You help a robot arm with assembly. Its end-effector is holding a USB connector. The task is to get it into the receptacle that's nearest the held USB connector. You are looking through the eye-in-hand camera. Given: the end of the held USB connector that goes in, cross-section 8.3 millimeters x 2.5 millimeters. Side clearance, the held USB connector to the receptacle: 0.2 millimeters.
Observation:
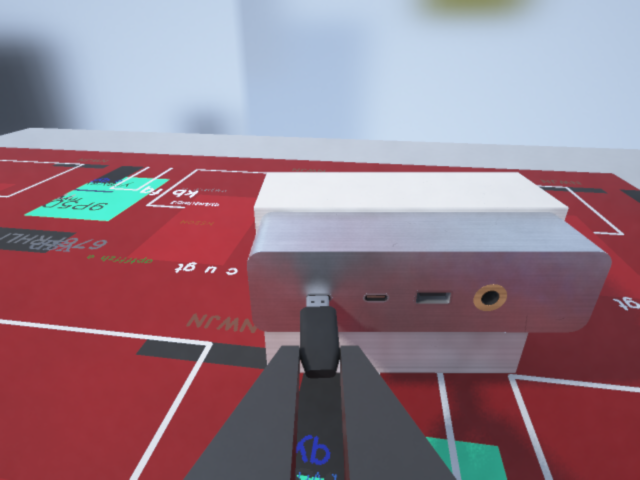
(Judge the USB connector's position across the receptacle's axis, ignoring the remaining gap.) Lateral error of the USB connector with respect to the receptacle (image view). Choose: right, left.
Left
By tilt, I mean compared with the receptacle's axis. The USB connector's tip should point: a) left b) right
b
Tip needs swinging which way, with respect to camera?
Away from the camera.
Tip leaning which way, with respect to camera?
Toward the camera.
